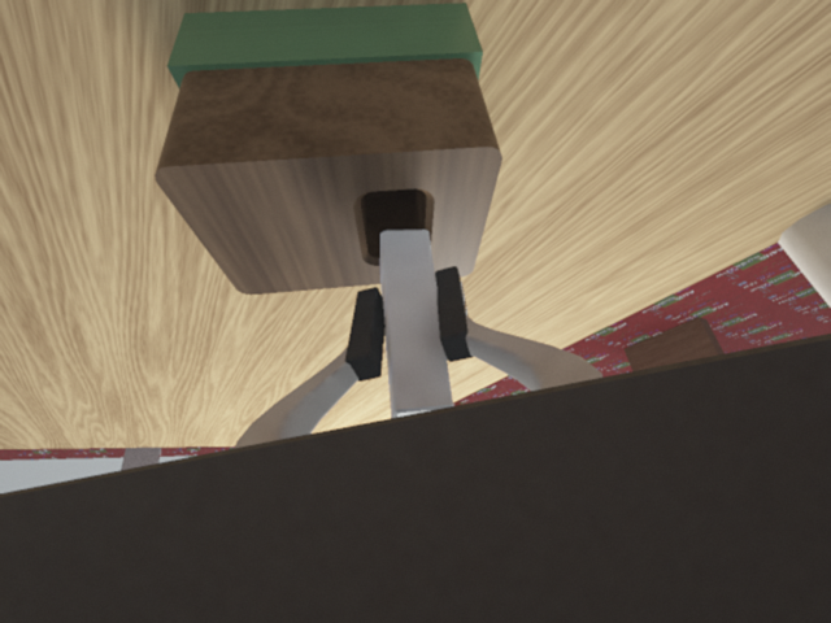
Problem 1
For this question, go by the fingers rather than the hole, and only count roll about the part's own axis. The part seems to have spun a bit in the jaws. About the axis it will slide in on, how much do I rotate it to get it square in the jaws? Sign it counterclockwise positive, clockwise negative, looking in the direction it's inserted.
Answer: 20°
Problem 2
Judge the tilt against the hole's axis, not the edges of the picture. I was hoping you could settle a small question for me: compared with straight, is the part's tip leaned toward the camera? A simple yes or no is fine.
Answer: Yes
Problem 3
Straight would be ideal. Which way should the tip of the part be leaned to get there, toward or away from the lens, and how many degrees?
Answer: Away from the lens, 4°
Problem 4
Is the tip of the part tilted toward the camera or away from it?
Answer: toward
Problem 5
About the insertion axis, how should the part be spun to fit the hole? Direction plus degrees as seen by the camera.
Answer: CCW 4°
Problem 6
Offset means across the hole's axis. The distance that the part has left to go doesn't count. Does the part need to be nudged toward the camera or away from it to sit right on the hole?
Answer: Toward it
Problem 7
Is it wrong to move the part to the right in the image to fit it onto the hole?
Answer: Yes
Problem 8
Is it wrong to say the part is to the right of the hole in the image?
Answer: No
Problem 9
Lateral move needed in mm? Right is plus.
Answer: -1.3 mm
